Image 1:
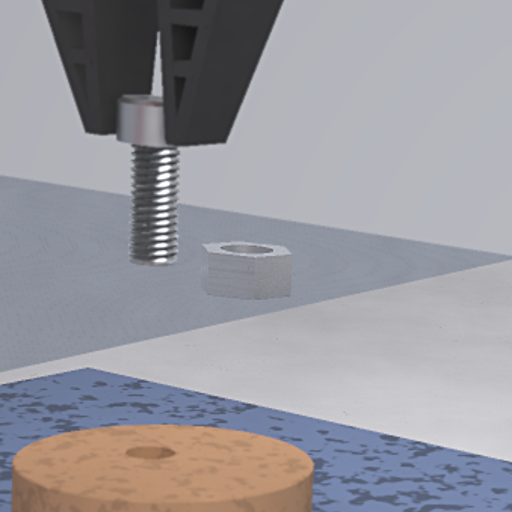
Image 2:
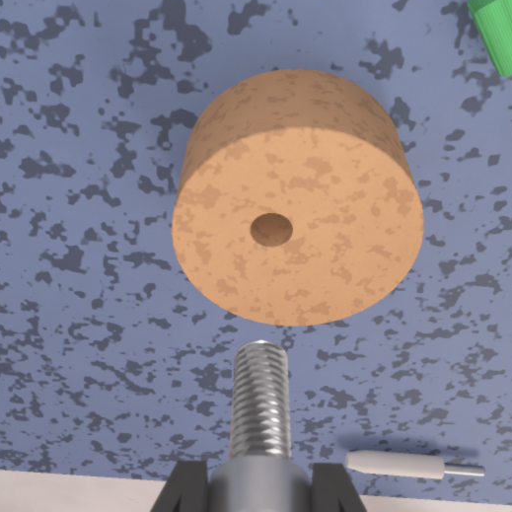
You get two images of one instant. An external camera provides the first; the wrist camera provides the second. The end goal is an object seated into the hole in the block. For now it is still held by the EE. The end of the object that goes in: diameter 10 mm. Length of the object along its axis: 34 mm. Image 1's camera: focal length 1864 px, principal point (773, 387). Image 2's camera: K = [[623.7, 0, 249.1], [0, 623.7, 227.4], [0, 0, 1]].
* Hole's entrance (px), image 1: (150, 452)
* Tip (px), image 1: (153, 261)
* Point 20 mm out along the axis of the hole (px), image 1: (152, 361)
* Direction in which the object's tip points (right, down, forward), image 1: [-0.10, 0.97, 0.21]
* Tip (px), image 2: (261, 356)
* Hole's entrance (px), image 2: (271, 230)
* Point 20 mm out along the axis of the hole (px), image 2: (271, 287)
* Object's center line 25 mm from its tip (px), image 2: (259, 483)
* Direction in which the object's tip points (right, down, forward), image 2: [0.02, -0.61, 0.79]
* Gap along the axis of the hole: 41 mm
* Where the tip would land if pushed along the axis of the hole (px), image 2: (262, 223)
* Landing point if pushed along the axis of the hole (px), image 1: (148, 449)

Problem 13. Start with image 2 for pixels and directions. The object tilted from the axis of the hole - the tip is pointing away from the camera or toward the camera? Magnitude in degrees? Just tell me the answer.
0 degrees

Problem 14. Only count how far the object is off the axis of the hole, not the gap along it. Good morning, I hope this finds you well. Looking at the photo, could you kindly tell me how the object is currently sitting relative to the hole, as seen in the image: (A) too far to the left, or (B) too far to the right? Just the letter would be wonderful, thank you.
A

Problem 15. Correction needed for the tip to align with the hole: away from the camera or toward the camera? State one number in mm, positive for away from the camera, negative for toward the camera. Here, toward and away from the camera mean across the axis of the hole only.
2

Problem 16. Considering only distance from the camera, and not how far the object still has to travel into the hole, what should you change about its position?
Move it farther from the camera

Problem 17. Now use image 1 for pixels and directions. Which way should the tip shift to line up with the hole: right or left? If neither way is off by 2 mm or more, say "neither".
neither
